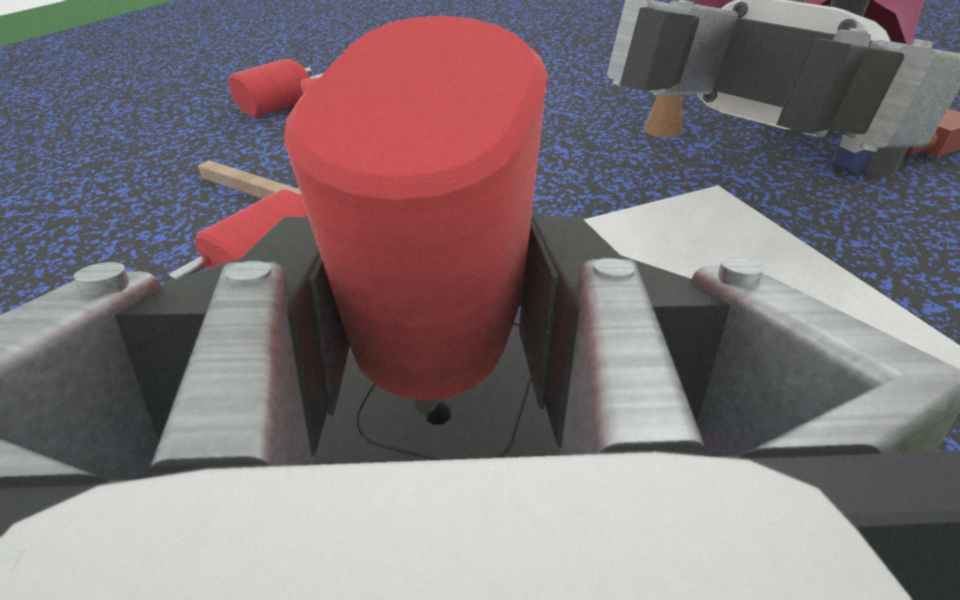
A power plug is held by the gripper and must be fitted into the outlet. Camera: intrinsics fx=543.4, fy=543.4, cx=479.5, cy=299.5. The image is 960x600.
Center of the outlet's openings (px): (453, 378)
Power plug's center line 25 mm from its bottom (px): (437, 275)
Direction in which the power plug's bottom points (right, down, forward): [-0.01, 0.62, 0.79]
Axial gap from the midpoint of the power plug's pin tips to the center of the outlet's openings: 11.0 mm
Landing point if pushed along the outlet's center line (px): (448, 398)
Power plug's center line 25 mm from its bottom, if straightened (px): (432, 255)
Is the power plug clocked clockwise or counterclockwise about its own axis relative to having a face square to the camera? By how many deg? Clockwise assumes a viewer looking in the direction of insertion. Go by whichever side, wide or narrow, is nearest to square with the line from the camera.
Clockwise, 24.2°
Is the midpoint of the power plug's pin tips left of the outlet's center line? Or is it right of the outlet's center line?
Left
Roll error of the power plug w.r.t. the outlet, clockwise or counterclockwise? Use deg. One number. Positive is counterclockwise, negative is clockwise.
-1.5
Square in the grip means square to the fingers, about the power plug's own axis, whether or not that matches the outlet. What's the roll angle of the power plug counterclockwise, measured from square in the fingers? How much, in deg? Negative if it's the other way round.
-21.6
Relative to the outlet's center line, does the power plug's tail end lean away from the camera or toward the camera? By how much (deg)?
Toward, 11.4°
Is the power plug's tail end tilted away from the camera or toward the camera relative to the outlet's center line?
Toward
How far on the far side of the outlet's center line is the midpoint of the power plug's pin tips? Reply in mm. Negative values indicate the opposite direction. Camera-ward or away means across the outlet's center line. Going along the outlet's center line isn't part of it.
-5.2
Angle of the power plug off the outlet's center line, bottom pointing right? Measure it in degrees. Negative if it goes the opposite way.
-1.2
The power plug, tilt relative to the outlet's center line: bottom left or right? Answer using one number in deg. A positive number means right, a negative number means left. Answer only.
-1.2
